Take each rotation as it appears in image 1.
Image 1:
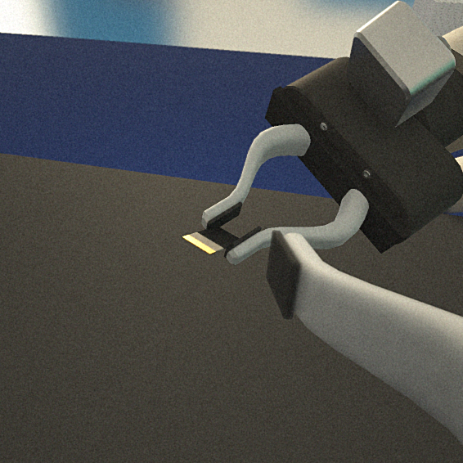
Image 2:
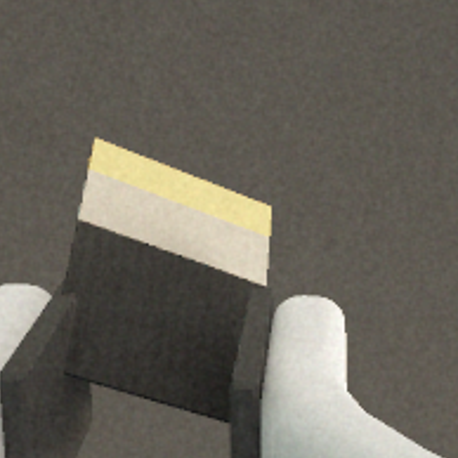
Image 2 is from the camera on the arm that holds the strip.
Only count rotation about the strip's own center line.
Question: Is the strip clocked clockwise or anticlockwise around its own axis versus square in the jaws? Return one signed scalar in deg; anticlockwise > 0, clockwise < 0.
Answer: 27
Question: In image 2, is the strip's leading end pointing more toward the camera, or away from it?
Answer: away
